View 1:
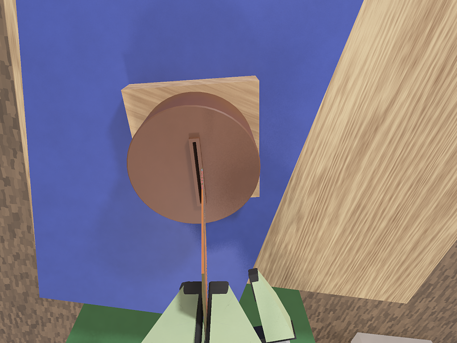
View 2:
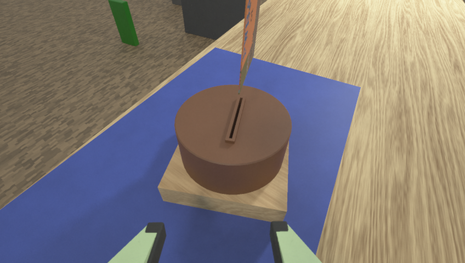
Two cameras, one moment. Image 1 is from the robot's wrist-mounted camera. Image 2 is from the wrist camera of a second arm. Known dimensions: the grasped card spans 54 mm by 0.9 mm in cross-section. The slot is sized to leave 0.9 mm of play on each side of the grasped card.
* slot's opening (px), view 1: (198, 174)
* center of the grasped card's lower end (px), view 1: (203, 203)
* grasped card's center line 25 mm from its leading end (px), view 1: (204, 229)
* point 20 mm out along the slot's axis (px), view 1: (196, 187)
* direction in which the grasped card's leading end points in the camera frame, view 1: [-0.07, -0.50, 0.86]
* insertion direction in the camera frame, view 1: [-0.03, -0.47, 0.88]
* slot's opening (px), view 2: (236, 116)
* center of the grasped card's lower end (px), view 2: (246, 73)
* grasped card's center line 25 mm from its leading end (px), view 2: (250, 42)
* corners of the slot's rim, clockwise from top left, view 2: (240, 97), (242, 97), (231, 138), (228, 138)
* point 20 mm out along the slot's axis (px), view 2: (237, 98)
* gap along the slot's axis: 44.2 mm
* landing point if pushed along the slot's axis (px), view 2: (243, 115)
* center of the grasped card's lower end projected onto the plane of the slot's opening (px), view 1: (205, 171)
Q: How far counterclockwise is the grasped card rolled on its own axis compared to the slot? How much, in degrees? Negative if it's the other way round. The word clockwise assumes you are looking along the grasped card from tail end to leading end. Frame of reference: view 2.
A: -3
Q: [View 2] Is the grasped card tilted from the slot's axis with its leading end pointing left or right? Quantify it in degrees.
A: 2° left
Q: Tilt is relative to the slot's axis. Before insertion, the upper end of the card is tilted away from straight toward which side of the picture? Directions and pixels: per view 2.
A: Right
